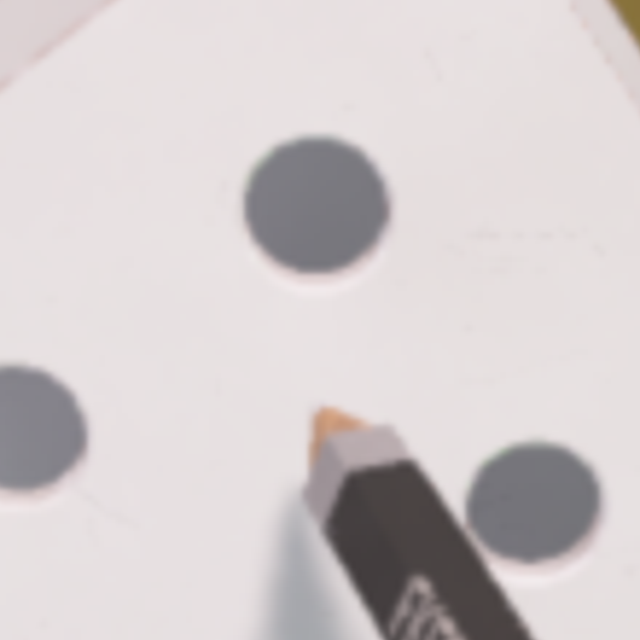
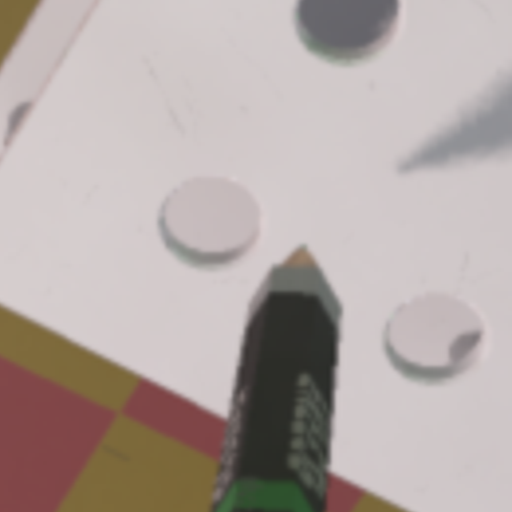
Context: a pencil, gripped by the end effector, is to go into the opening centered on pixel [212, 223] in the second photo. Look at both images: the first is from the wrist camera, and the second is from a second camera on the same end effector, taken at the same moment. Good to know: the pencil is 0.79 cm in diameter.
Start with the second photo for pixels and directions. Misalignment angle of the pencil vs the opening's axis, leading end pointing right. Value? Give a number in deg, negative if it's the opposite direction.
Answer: 5

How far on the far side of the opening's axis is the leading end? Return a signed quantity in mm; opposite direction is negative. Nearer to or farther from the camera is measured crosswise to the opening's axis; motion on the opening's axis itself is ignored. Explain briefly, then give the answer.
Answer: The second photo: leading end at (303, 248), opening at (212, 223)
The first photo: leading end at (317, 406), opening at (316, 215)
Let g be the gap along the axis, d the offset away from the second photo's camera, and s the offset to the right in the second photo
s ≈ 8.3 mm
In the second photo it looks 2.2 mm out along the axis: 0.48 g + 0.88 d - 0.03 s = 2.2
In the first photo it looks 11.5 mm out along the axis: 0.3 g - 0.4 d + 0.87 s = 11.5
Solving: g = 10.4 mm, d = -2.9 mm
Answer: -2.9

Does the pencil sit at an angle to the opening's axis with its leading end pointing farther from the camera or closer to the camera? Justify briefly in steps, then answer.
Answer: If it were straight, the pencil would be seen about 29° from end-on
It's seen about 20° from end-on
Its rear end leans 29 - 20 = 9° closer to the camera, so its leading end points farther from the camera
Answer: Farther

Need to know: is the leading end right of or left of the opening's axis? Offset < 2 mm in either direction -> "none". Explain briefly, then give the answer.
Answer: Leading end at (303, 248), opening at (212, 223)
Gap along the axis ≈ 10.6 mm
Pushed straight in, it lands at (298, 192)
Its miss has a component of 87.4 px right
Scale that way ≈ 10.55 px/mm
Offset = 87.4 / 10.55 = 8.3 mm
Answer: Right
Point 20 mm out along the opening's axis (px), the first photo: (323, 318)
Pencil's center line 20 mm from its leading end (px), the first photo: (385, 519)
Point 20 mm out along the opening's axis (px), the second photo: (213, 334)
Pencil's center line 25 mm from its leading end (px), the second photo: (289, 354)
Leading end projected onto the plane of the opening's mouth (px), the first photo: (314, 349)

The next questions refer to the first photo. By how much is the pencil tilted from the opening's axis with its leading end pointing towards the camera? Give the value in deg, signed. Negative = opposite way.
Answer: 0

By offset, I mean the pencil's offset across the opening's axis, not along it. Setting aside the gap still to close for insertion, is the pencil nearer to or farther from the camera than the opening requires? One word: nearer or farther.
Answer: farther
